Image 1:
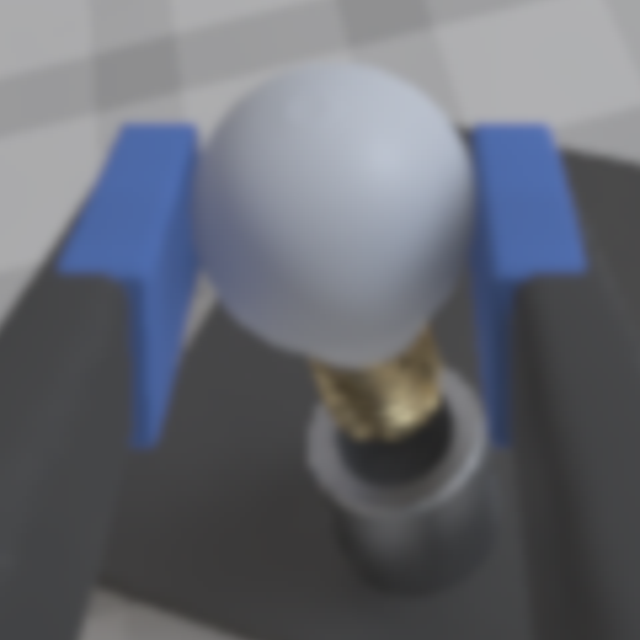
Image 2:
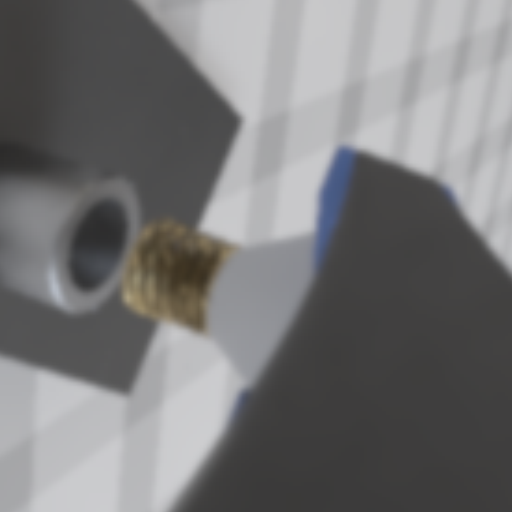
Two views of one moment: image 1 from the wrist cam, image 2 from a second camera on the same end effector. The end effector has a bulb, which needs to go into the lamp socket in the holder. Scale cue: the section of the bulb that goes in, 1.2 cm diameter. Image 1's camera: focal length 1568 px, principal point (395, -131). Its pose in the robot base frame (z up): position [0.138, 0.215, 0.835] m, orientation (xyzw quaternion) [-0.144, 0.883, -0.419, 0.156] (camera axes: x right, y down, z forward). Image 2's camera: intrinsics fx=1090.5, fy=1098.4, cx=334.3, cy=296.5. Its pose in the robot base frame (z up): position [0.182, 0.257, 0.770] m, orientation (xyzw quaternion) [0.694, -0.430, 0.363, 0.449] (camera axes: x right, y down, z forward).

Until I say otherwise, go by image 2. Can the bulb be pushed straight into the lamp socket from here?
Yes. It's lined up and straight, so push it straight in.
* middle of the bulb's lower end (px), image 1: (382, 387)
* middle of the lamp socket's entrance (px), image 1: (394, 430)
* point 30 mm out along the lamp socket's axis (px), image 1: (341, 237)
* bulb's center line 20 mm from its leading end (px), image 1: (347, 255)
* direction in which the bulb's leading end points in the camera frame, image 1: [0.15, 0.78, 0.60]
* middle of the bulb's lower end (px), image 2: (149, 263)
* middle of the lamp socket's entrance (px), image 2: (99, 245)
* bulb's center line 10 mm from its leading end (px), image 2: (219, 289)
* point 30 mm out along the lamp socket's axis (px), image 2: (313, 323)
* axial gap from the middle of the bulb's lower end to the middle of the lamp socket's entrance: 7 mm
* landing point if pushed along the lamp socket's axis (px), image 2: (99, 245)
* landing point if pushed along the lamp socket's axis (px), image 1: (394, 430)
